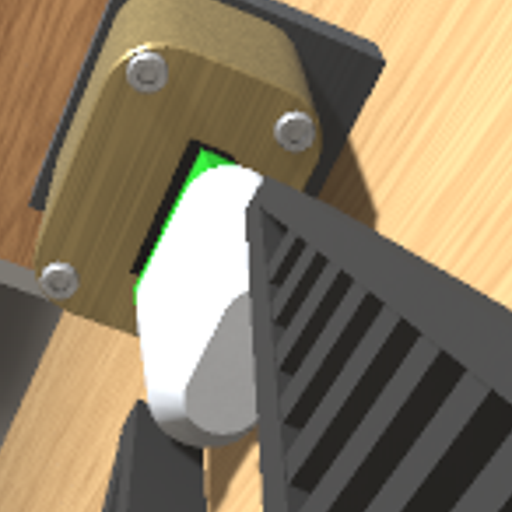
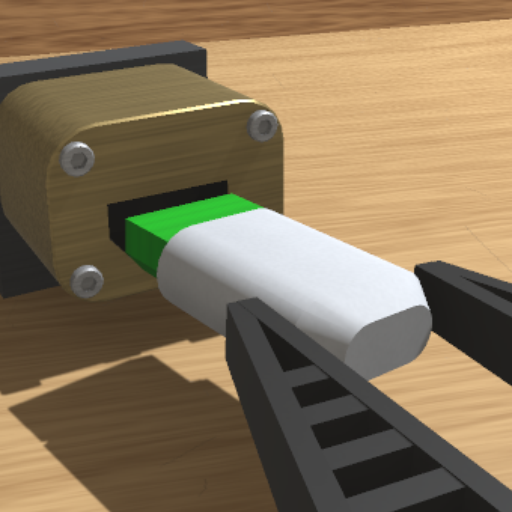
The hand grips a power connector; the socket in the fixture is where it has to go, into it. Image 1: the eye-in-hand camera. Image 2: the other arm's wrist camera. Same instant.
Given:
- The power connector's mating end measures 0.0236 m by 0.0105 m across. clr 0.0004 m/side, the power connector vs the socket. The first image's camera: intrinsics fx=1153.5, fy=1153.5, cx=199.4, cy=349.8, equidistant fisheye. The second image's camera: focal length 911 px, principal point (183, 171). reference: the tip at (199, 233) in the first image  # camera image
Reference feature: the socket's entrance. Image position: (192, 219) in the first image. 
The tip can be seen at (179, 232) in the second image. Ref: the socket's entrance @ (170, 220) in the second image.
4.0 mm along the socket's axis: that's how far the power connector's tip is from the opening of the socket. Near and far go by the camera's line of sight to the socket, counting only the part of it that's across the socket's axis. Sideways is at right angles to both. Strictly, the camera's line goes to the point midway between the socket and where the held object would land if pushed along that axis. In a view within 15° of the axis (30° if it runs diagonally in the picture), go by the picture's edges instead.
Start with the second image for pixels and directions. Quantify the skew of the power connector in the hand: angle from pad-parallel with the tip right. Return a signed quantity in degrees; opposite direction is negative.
-11
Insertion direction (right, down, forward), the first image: [-0.01, -0.52, 0.85]
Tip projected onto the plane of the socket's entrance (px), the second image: (170, 224)

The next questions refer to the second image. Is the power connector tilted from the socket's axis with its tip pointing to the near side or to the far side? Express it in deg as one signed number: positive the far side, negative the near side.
-8

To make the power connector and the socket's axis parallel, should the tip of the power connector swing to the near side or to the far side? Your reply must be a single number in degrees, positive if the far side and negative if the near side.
8
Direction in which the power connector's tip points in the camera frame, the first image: [-0.10, -0.37, 0.92]
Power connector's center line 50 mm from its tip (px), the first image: (242, 361)
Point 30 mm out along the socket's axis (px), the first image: (195, 317)
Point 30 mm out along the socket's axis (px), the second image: (250, 283)

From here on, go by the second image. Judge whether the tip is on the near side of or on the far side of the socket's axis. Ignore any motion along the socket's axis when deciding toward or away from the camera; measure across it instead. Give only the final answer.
Far side

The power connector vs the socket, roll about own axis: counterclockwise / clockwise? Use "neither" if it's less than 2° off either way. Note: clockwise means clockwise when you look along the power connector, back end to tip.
Clockwise

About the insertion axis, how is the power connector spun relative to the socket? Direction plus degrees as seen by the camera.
CW 3°

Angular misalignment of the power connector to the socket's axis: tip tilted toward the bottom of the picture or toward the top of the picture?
Down

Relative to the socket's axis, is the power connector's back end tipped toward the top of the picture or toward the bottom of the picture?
Up
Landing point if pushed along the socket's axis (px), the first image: (198, 222)

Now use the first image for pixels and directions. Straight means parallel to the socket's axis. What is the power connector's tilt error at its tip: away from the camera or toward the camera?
The tip is off by 9° away from the camera.

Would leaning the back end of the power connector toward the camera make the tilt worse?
Yes
